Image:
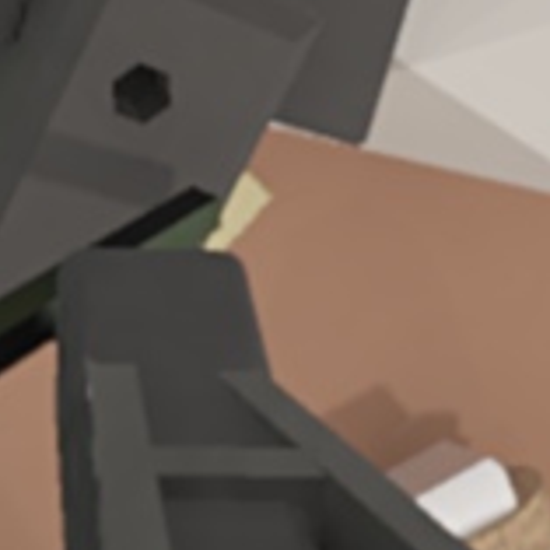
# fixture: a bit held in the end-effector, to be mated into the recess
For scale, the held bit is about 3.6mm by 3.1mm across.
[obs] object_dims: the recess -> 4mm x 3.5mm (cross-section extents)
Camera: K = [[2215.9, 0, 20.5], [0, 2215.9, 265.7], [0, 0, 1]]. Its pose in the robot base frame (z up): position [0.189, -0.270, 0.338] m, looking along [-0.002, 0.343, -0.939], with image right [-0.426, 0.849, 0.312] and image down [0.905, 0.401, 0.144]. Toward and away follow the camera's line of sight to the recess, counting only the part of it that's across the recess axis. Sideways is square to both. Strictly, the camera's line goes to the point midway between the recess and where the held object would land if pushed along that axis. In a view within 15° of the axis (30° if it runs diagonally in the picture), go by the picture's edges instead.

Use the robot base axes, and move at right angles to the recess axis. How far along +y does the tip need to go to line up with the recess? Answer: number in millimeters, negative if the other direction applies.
-6

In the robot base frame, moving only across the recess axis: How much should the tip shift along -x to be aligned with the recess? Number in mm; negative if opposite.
4
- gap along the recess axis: 3 mm

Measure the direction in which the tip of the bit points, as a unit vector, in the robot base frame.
[-0.35, 0.54, -0.76]

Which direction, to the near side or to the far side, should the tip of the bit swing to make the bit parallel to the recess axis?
near side

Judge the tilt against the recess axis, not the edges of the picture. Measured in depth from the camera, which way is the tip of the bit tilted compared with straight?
Away from the camera
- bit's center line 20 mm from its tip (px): (79, 287)
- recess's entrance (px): (141, 93)
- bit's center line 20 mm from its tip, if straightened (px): (278, 365)

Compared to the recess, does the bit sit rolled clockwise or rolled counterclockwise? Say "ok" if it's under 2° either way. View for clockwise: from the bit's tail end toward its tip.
counterclockwise

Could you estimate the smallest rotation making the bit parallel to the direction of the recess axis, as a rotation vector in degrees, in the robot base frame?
[-30, -6, 10]
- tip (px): (197, 213)
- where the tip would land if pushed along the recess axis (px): (187, 195)

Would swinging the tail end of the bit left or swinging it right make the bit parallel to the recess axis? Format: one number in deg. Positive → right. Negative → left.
21

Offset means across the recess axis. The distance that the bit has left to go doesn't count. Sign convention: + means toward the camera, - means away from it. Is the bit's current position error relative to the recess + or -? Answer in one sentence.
The error is -.

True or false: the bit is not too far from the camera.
False
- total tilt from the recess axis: 32°
